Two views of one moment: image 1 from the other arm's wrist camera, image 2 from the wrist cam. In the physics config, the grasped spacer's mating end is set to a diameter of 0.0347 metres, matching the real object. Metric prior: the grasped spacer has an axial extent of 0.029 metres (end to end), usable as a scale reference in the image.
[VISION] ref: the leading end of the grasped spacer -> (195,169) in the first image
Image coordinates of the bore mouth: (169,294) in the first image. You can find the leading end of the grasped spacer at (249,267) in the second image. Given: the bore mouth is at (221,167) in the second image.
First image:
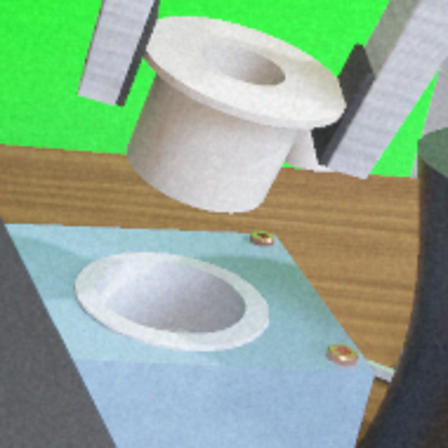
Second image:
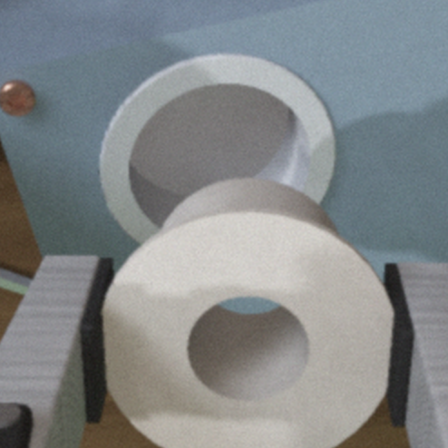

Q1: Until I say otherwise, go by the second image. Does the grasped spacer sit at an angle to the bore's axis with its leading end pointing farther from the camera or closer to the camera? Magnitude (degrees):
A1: 13° farther
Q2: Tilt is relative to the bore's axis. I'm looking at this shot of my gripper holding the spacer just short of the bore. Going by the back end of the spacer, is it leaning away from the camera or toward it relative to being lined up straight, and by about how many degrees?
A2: Toward the camera, 13°
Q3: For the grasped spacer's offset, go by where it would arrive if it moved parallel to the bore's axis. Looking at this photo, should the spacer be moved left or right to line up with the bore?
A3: It should be moved right.
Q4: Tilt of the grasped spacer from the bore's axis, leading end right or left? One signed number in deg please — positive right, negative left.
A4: 9
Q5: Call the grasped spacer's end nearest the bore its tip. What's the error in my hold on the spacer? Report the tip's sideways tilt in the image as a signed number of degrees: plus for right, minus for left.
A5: 9°
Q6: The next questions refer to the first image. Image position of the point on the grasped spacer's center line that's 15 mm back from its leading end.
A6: (219,117)
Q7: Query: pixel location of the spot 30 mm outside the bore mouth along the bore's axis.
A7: (187,189)
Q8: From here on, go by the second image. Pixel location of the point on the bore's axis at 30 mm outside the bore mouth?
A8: (250,250)
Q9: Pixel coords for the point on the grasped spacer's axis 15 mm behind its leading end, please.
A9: (249,307)
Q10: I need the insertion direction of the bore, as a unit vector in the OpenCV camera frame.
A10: [-0.24, -0.60, 0.76]
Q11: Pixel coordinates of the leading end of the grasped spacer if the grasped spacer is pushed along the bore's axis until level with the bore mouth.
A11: (215,168)
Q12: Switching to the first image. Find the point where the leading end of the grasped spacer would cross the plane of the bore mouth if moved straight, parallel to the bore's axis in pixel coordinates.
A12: (174,295)
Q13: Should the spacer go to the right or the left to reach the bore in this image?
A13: The left
